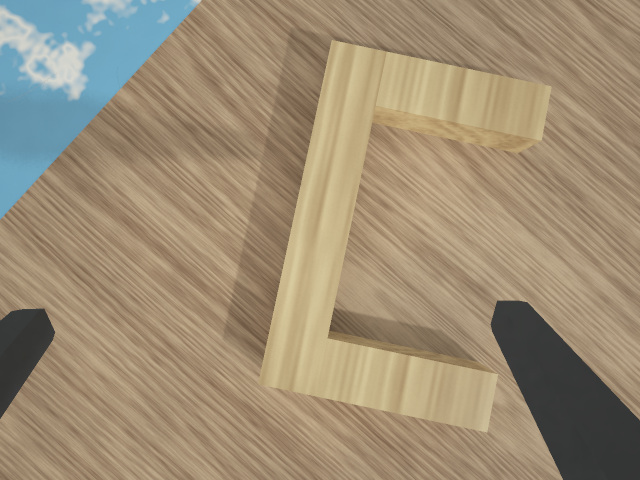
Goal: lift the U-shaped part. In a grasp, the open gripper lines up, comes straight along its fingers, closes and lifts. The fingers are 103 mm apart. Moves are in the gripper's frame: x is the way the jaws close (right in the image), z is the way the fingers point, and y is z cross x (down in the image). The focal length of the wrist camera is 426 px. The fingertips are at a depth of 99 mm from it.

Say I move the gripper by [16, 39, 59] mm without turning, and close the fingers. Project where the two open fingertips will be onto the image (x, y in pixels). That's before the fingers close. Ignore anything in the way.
[201, 289] and [458, 285]

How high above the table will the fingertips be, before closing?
8 mm

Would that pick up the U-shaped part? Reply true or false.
true

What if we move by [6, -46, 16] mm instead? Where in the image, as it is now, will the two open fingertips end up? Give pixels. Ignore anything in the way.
[42, 98] and [539, 93]

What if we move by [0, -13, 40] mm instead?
[105, 192] and [453, 187]
